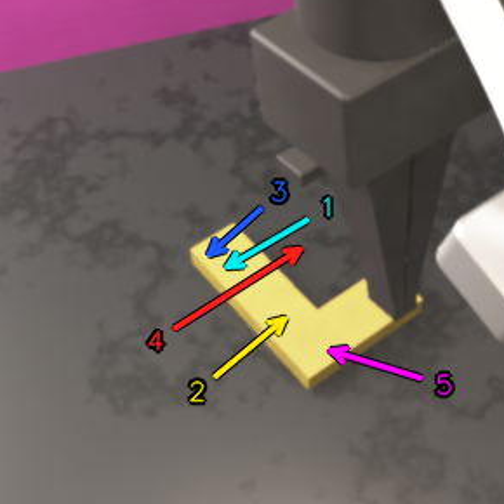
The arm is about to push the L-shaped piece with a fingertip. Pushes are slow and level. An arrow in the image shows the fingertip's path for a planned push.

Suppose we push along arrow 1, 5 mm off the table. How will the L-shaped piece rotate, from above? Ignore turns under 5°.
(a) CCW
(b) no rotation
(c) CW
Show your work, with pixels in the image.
The push goes from (306, 220) to (227, 266).
In the image, it goes mostly left.
The center of mass is at (300, 305).
The push's line passes above the center of mass.
Pushing left, above the center of mass, turns it counterclockwise.
Answer: a
